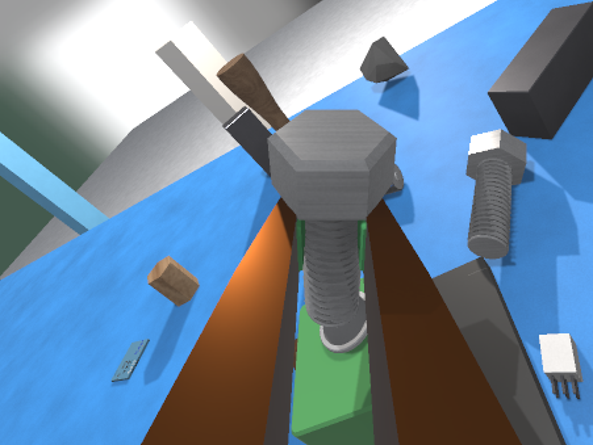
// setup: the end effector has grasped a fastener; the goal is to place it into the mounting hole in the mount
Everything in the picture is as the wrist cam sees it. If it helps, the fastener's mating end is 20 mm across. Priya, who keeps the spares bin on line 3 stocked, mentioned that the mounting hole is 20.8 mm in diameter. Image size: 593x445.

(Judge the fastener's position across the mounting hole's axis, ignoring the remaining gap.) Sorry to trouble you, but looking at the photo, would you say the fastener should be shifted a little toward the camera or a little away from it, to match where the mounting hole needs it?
away

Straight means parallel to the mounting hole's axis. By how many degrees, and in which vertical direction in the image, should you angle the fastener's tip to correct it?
26.9° up

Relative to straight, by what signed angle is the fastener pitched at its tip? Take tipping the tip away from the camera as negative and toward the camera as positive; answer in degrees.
-22.7°

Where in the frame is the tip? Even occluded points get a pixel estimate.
(332, 304)

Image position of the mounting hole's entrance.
(344, 318)

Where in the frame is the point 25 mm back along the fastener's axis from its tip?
(332, 255)

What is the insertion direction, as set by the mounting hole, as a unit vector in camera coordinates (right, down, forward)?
[0.57, 0.71, 0.41]

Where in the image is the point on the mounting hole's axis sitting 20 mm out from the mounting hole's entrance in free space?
(314, 290)

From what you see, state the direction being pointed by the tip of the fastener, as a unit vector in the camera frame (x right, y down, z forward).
[0.00, 0.86, 0.50]

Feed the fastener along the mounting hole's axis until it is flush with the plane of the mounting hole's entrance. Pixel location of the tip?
(354, 326)
